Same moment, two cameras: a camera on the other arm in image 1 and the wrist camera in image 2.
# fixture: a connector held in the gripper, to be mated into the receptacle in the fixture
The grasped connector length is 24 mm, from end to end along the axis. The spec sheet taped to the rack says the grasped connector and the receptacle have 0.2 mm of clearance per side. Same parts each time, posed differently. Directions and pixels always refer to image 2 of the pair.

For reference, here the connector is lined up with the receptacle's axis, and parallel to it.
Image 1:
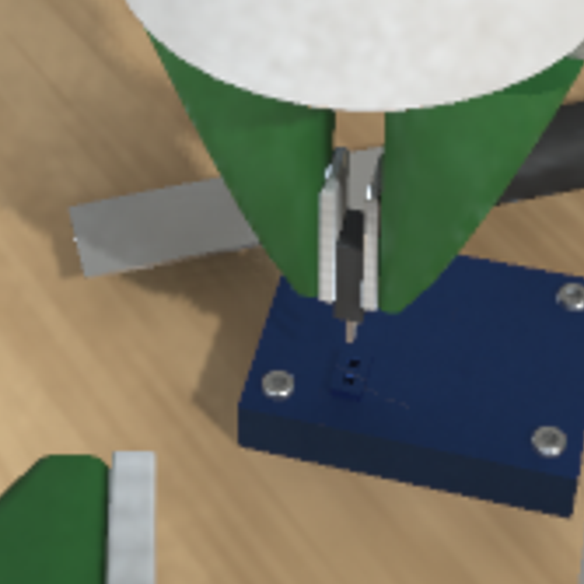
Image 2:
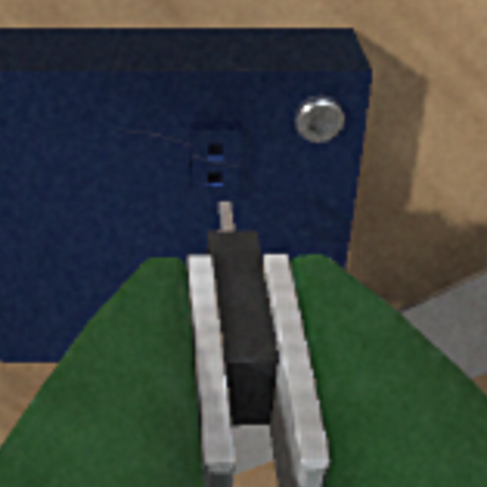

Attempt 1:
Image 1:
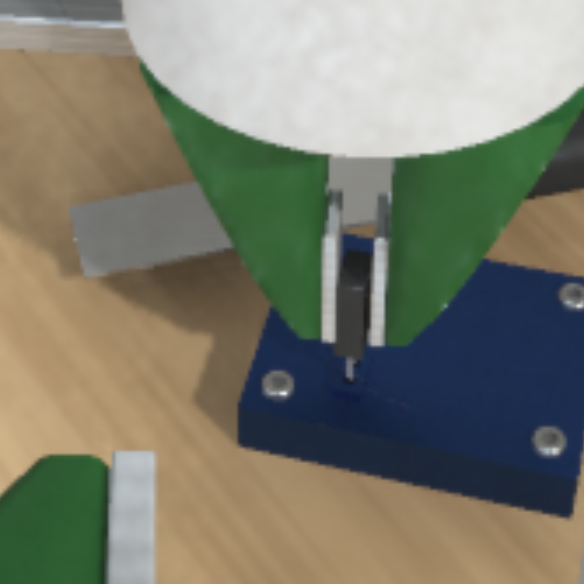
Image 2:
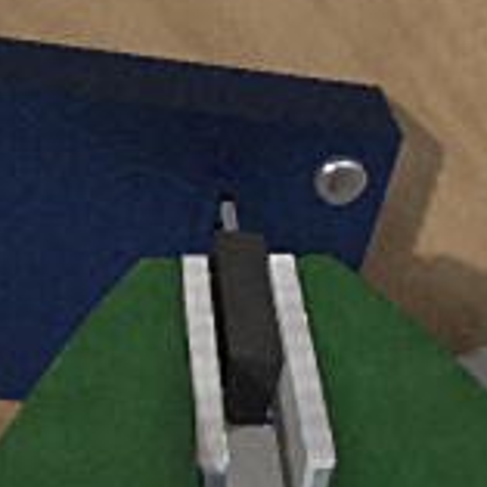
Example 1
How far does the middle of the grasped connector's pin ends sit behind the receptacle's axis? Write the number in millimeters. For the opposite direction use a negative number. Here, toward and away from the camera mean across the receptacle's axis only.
0.1
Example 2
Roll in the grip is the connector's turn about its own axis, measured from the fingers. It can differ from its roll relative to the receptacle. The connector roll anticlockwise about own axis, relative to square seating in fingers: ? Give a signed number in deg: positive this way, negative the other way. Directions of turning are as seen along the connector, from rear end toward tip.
-8
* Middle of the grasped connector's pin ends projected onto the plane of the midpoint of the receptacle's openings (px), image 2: (223, 216)
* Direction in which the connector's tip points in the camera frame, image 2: [0.00, -0.43, 0.90]

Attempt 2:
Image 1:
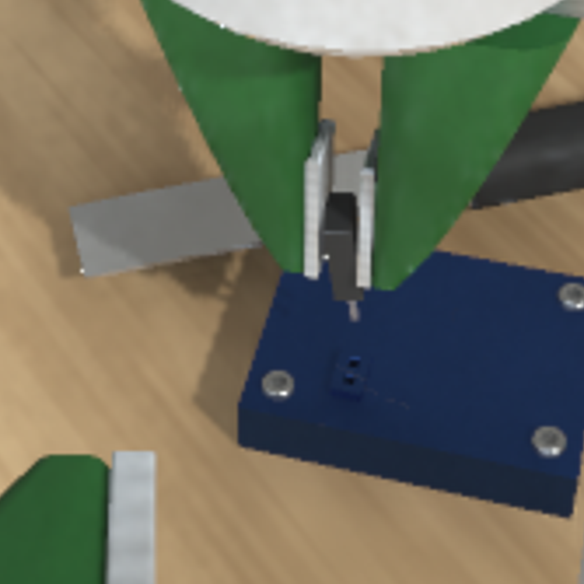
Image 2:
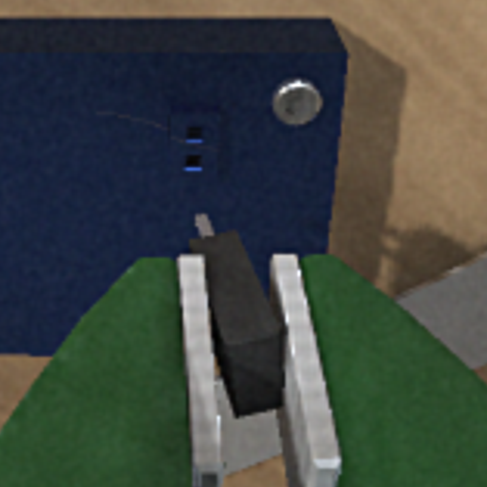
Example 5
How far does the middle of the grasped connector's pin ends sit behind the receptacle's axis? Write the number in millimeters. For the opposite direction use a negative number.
3.2
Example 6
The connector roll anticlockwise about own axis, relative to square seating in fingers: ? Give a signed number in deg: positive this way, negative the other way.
9
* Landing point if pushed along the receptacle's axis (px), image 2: (196, 173)
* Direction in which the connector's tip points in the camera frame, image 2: [-0.11, -0.31, 0.95]

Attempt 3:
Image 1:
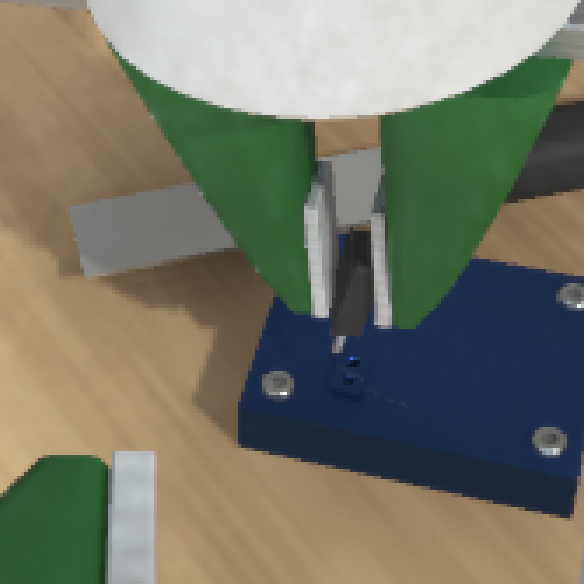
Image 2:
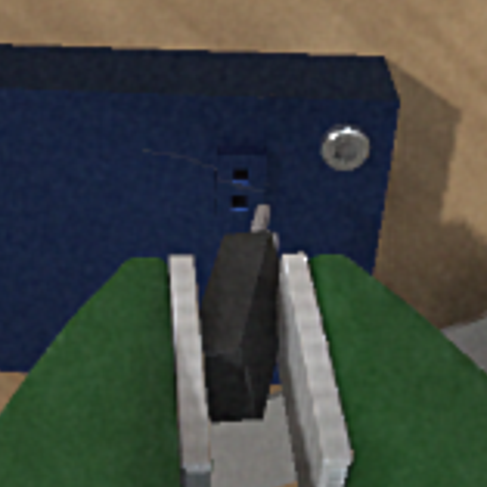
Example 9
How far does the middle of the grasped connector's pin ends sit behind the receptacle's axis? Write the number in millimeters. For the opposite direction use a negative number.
-1.8
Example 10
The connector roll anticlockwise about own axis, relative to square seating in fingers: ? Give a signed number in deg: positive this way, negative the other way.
18
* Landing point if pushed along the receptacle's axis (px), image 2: (264, 174)
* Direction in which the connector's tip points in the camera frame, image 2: [0.26, -0.40, 0.88]
